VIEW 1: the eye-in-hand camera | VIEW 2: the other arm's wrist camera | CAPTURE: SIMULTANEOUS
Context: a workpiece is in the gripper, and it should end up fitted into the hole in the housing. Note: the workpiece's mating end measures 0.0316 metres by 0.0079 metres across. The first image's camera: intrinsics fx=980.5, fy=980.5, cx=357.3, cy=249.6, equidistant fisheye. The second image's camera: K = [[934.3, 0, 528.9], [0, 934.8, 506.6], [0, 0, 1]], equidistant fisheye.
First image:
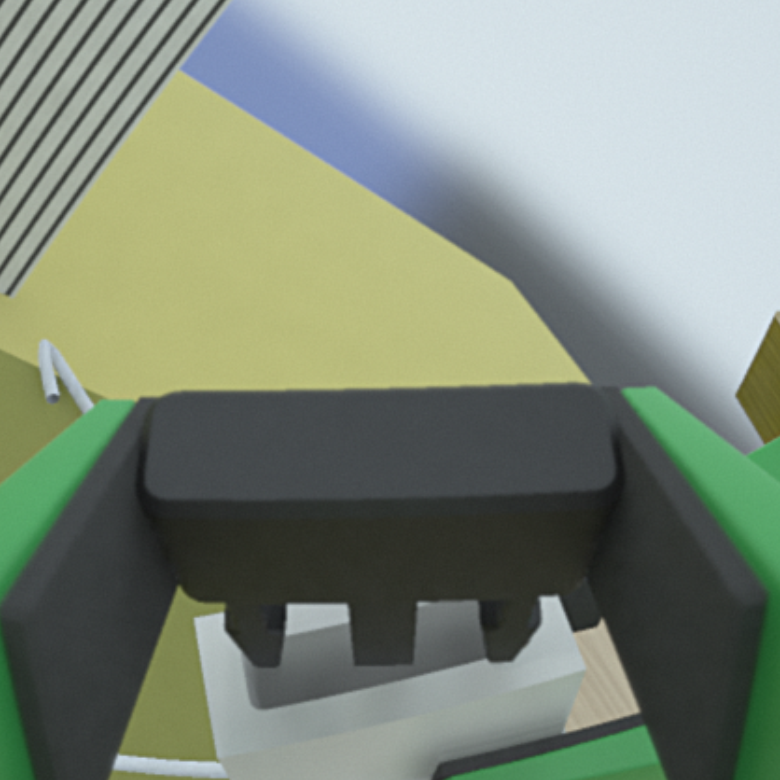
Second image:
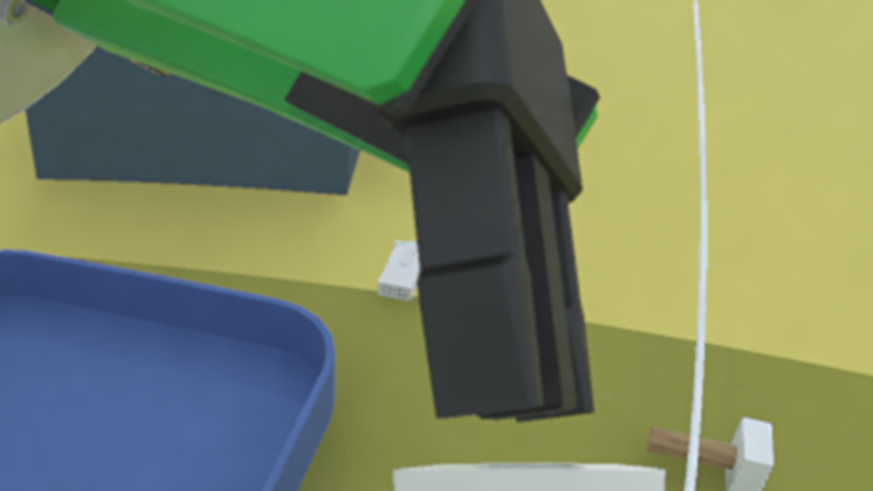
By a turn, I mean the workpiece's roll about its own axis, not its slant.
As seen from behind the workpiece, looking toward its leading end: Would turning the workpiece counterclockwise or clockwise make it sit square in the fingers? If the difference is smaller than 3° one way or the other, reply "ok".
ok
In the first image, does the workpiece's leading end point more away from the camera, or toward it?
away
